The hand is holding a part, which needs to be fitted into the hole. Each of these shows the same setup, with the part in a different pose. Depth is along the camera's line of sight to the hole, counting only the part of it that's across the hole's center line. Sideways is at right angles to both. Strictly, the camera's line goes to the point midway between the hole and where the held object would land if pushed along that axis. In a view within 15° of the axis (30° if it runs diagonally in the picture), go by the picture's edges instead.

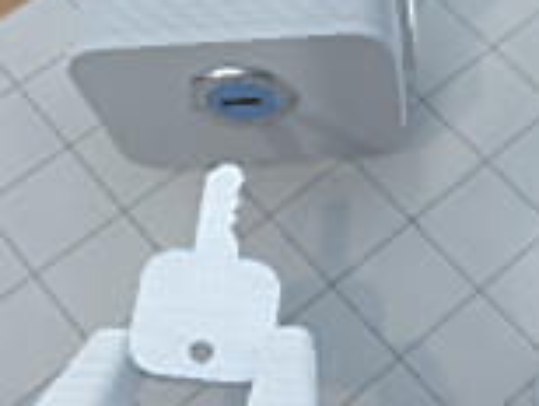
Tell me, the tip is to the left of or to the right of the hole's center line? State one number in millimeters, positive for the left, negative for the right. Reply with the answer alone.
1.5

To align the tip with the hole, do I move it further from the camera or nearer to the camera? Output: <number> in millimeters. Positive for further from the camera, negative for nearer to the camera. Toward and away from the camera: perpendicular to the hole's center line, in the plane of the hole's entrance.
7.5

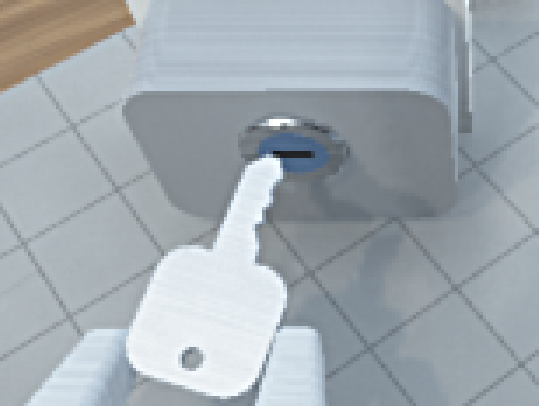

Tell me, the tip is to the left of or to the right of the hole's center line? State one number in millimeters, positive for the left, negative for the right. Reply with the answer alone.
3.2

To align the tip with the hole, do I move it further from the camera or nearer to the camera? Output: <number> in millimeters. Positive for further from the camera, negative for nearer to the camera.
14.9

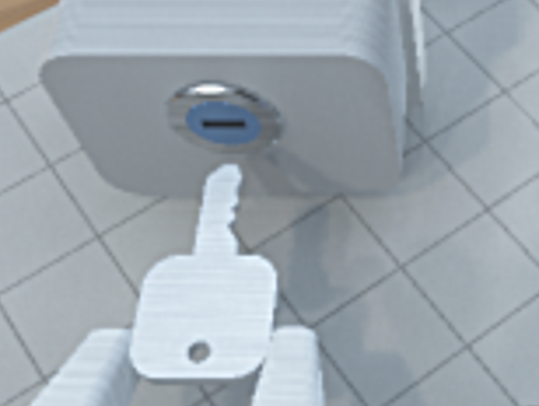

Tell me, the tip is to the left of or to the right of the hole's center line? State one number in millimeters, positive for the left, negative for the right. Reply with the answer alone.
-2.6

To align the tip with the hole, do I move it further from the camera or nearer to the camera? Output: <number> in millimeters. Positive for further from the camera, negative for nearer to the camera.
-1.8

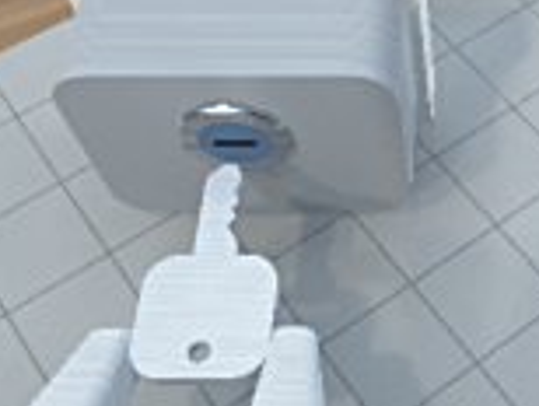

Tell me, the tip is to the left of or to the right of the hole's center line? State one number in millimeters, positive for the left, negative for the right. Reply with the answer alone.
0.0

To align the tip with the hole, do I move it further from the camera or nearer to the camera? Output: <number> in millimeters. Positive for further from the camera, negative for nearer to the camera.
0.0

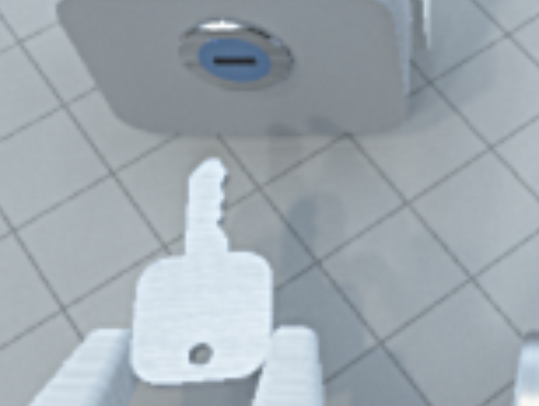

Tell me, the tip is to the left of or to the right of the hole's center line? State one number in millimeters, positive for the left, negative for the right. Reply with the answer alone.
0.9

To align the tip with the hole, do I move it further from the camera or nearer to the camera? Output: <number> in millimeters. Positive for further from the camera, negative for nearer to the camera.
-1.9

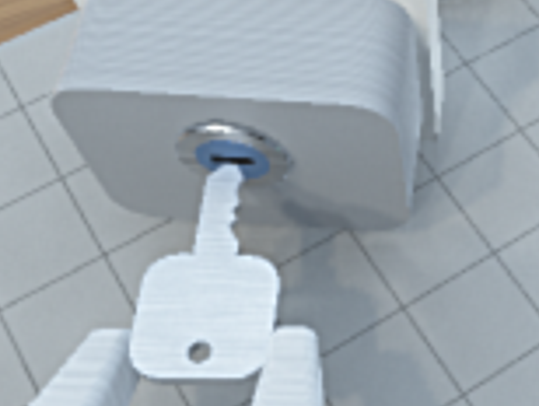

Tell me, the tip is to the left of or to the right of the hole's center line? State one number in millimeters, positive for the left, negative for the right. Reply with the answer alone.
-0.1

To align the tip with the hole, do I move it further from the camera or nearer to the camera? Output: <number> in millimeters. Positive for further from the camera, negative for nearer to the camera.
0.0

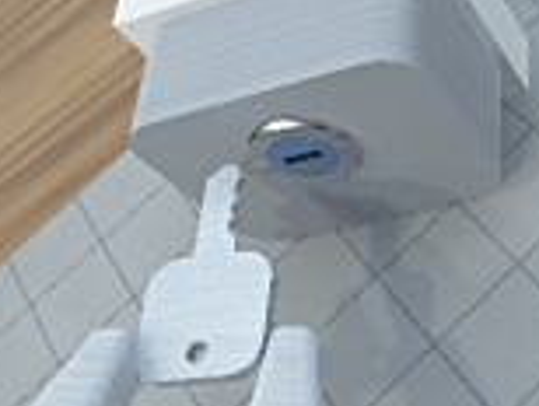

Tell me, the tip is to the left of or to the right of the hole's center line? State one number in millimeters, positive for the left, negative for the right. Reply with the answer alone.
12.6

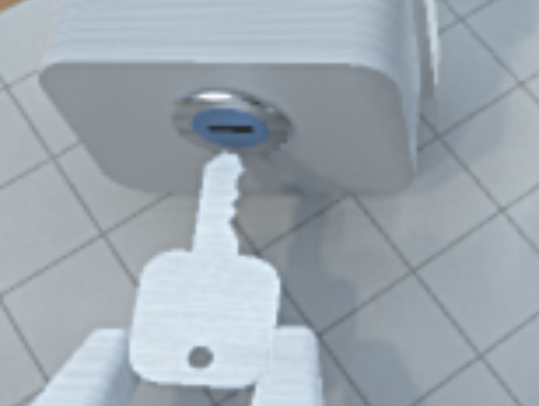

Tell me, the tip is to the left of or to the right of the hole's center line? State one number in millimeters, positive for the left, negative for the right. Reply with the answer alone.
-0.6

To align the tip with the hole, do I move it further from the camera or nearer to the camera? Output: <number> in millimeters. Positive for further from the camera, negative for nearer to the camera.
-1.9
